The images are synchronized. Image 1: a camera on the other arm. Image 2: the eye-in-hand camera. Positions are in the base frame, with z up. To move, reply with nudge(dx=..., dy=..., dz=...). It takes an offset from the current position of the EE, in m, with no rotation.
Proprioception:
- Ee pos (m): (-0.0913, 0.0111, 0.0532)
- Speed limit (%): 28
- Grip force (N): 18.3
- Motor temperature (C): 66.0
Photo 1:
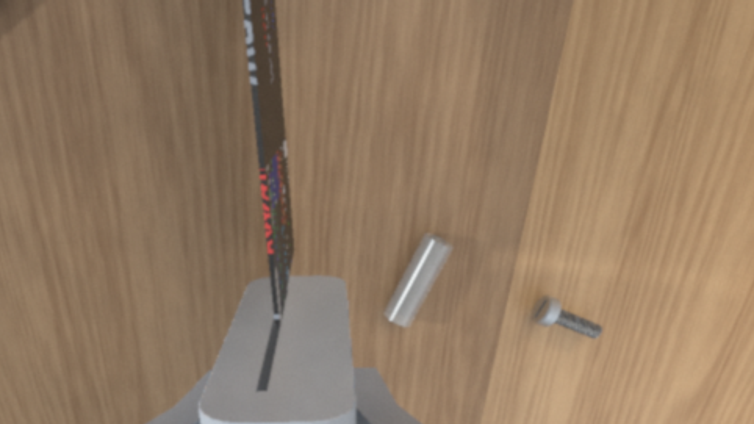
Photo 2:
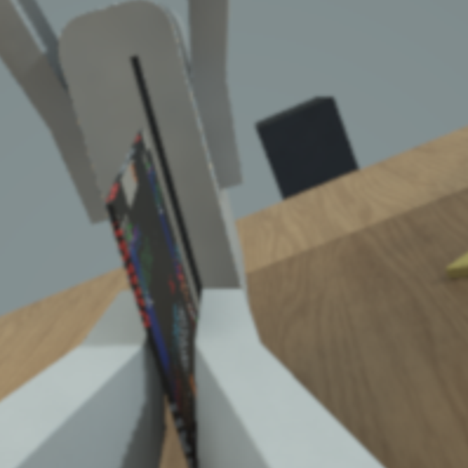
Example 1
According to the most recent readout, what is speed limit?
28%
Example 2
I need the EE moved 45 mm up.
nudge(dx=0.0000, dy=0.0000, dz=0.0450)
